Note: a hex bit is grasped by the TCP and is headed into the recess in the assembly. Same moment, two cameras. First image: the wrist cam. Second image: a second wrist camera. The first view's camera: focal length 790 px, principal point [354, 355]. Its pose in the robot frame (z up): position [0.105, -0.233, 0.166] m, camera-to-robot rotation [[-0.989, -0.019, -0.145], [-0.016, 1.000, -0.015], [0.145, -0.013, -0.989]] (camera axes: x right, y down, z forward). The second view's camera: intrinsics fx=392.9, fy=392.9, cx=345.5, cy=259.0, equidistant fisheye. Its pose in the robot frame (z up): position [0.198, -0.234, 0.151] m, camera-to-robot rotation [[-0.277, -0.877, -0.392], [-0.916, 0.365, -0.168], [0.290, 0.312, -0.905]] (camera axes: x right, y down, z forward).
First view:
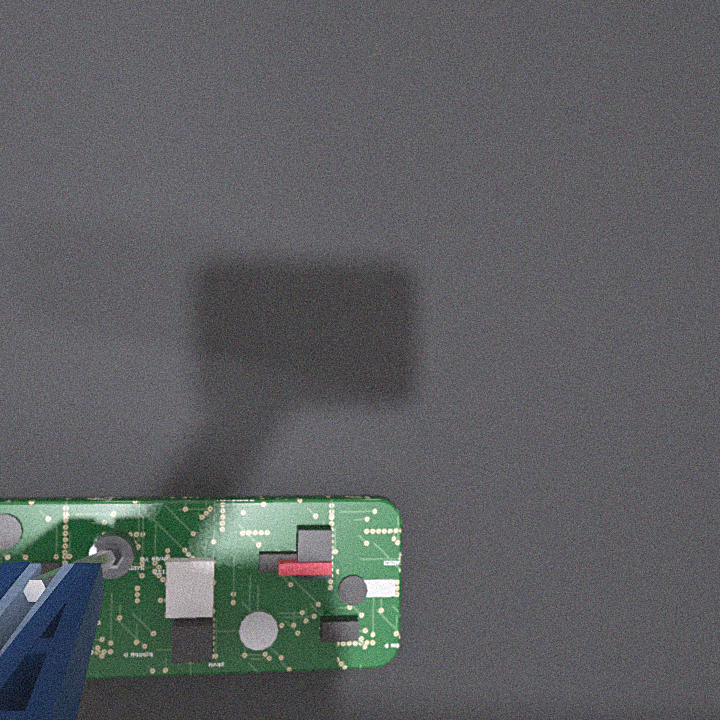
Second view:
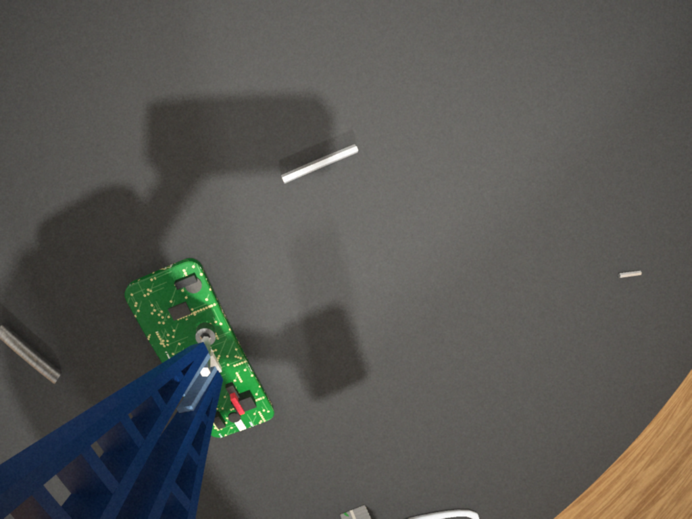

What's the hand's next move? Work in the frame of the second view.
Swing the hex bit's rear end 11° to the far side, pivoting on its tip. Move the hex bit 0.6 mm to the far side. Then push it straight in.
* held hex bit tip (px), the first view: [106, 558]
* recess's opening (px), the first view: [111, 557]
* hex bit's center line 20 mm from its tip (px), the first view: [65, 577]
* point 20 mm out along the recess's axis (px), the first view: [91, 586]
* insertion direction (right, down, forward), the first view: [-0.15, 0.01, 0.99]
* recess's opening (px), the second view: [205, 337]
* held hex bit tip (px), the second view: [206, 340]
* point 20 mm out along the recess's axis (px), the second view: [204, 364]
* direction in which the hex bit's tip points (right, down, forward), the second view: [-0.32, -0.13, 0.94]
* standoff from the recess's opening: 3.2 mm
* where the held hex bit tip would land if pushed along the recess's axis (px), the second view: [206, 336]
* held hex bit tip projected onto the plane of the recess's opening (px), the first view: [109, 554]
